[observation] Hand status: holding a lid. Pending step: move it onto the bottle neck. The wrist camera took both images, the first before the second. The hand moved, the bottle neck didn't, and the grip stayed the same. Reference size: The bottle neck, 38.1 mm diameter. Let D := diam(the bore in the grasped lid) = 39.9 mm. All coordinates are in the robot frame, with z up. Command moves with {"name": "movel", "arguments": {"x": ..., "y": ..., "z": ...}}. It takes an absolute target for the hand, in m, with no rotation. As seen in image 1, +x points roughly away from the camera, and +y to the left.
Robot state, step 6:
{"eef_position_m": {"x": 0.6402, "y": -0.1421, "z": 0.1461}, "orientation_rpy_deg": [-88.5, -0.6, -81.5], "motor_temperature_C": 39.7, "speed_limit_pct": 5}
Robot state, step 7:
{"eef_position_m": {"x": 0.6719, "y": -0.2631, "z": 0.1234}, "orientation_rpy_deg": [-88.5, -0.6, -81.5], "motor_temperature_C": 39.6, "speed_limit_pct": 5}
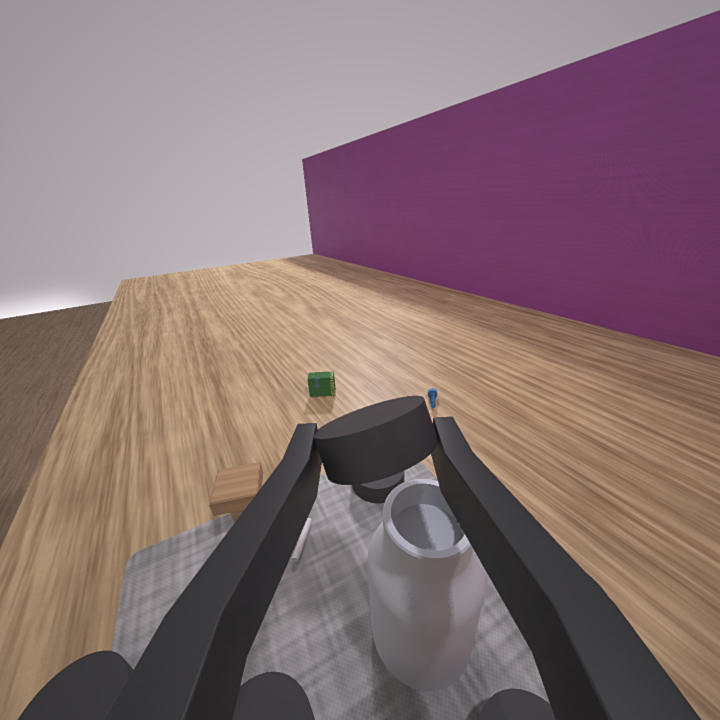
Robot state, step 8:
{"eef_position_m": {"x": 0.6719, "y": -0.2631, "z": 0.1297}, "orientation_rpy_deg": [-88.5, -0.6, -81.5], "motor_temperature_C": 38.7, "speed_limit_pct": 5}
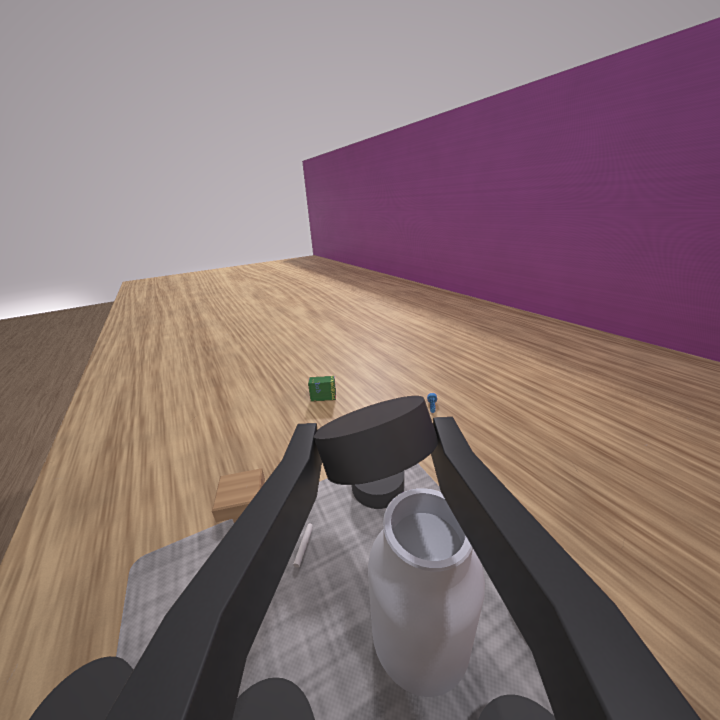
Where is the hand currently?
{"x": 0.6719, "y": -0.2631, "z": 0.1297}
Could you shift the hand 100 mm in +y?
{"name": "movel", "arguments": {"x": 0.6719, "y": -0.1631, "z": 0.1297}}
